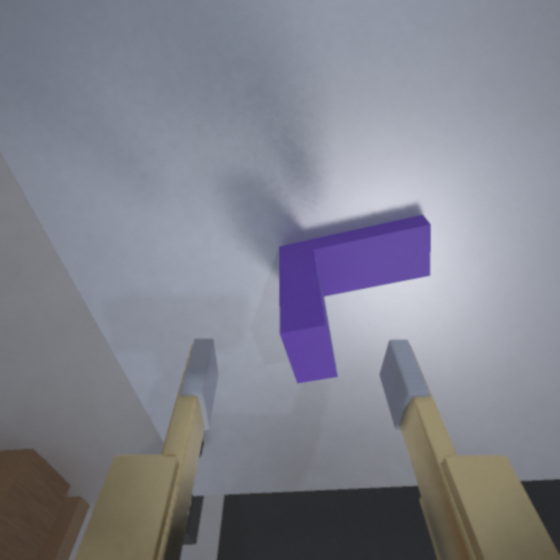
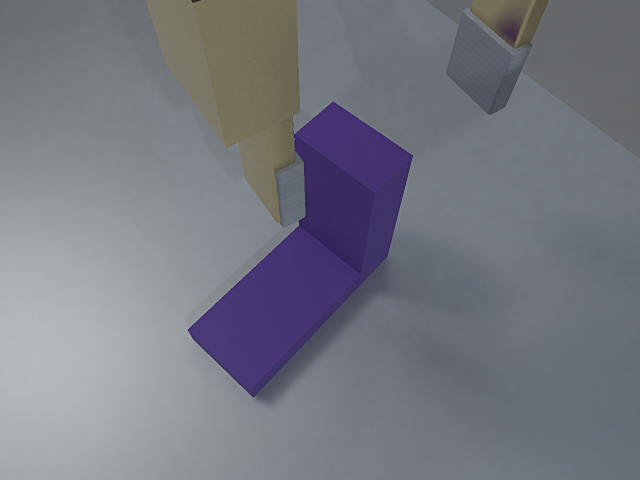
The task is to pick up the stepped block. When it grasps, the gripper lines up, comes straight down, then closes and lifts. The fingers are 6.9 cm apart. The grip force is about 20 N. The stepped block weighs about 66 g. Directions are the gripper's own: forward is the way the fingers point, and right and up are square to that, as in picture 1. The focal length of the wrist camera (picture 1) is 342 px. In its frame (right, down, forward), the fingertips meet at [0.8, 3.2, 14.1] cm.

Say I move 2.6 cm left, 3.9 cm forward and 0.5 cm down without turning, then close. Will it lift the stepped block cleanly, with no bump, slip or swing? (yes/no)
no
